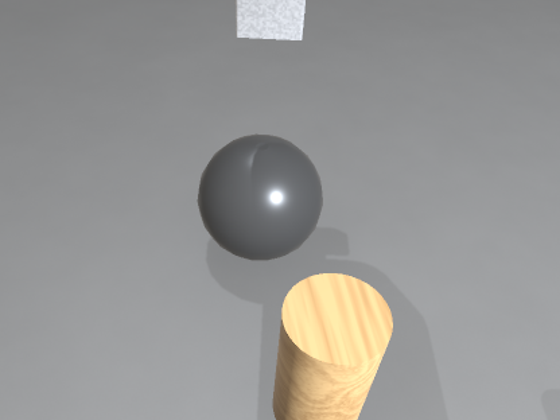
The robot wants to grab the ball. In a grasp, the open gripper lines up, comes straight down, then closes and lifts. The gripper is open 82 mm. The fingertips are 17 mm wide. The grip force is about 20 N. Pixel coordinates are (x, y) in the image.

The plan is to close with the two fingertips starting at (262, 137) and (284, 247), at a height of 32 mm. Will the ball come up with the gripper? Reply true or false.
true
